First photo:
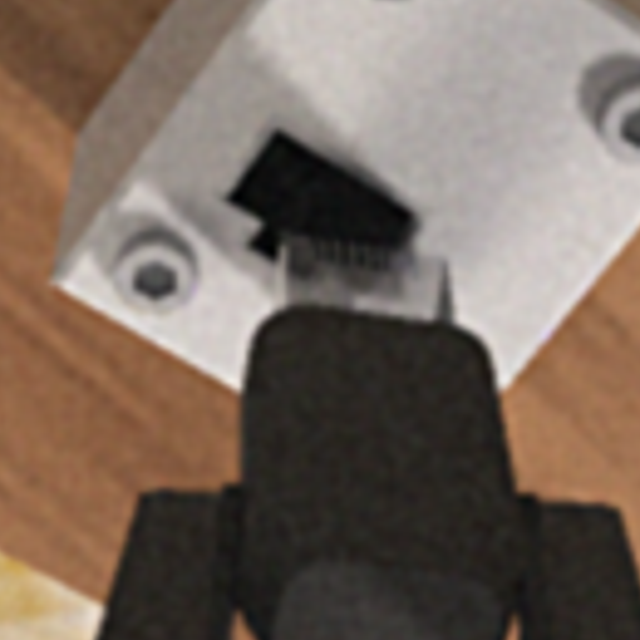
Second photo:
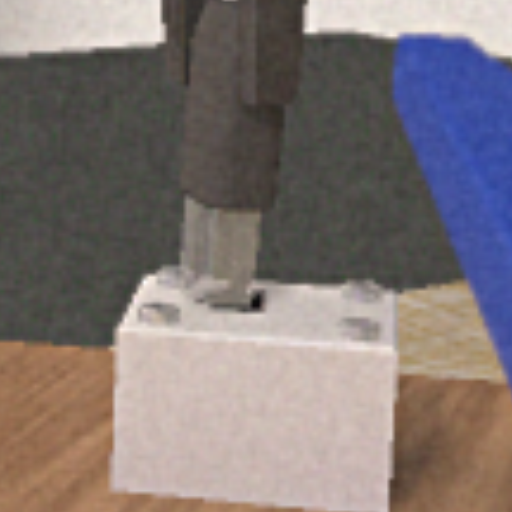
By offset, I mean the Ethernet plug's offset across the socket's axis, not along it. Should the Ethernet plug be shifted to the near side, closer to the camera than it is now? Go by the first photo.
Yes
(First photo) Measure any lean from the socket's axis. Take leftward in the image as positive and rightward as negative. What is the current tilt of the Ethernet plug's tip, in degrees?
2°
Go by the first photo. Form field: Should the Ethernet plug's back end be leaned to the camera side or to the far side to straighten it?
The back end should be leaned 2° to the far side.
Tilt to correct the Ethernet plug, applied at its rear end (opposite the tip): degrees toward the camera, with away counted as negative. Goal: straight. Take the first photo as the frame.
-2°
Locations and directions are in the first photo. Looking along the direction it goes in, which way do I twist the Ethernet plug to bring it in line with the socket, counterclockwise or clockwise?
Twist it 24° clockwise.
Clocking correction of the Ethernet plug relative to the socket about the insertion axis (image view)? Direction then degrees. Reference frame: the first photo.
CW 24 deg
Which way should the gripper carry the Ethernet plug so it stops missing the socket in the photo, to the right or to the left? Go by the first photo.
It should carry it to the left.
